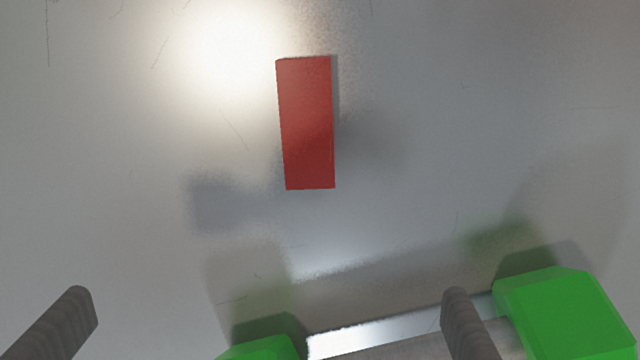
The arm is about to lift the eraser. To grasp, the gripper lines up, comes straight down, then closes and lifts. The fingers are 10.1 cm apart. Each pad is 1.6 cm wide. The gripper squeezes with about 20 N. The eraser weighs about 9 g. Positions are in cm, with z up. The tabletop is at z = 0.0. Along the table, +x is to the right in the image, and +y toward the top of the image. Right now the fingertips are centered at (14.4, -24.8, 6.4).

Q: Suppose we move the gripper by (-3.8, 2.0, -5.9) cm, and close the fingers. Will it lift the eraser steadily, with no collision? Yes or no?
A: No

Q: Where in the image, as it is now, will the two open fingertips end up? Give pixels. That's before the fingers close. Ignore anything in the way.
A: (75, 173) and (315, 172)

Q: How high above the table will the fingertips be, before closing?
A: 0.5 cm
